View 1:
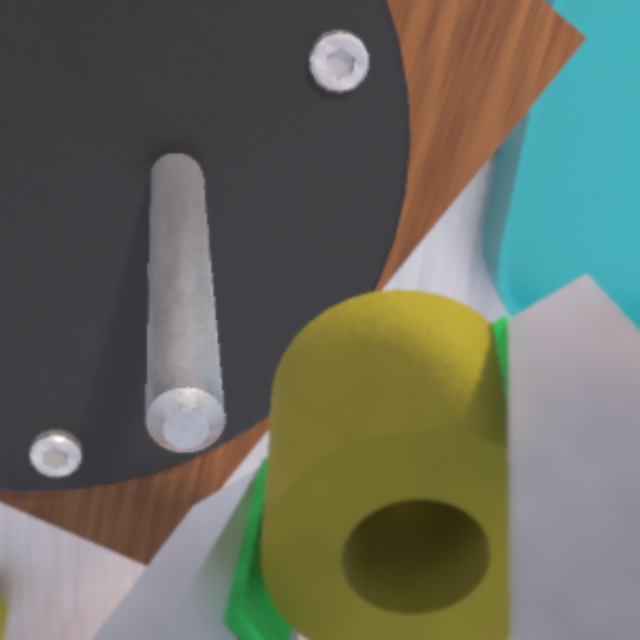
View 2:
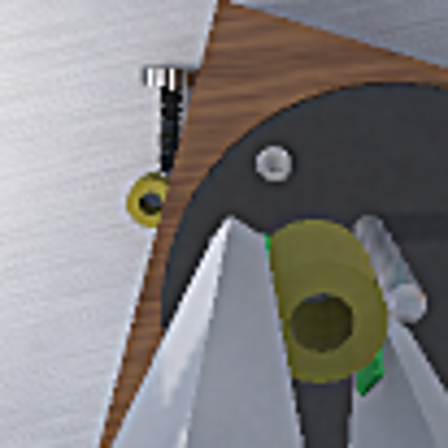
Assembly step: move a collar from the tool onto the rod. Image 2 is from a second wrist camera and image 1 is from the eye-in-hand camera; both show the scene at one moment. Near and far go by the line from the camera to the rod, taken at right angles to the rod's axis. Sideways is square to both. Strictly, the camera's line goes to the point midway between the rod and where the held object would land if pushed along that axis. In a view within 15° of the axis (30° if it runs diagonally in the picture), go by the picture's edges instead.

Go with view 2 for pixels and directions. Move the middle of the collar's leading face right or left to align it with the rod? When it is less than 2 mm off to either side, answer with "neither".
right
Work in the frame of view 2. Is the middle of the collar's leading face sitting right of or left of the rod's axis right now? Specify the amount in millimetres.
left, 11.3 mm
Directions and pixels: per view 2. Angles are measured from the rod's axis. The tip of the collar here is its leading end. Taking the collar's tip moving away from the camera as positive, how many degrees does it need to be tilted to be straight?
7°
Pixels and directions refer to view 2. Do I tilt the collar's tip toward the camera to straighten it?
No.
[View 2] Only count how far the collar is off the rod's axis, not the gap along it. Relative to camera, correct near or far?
Far
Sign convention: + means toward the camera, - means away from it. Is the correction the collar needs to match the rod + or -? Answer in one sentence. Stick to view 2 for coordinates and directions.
The correction is -.
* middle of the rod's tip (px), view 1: (186, 429)
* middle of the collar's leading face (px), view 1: (397, 401)
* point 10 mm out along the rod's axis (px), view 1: (188, 506)
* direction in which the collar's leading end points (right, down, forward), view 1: [-0.05, -0.54, 0.84]
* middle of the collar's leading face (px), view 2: (312, 275)
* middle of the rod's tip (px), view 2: (407, 306)
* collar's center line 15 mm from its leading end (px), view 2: (321, 320)
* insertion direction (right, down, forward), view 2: [-0.04, -0.28, 0.96]
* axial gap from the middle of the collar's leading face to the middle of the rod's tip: 15.5 mm
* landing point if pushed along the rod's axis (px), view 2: (306, 249)
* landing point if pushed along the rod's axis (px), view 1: (361, 292)
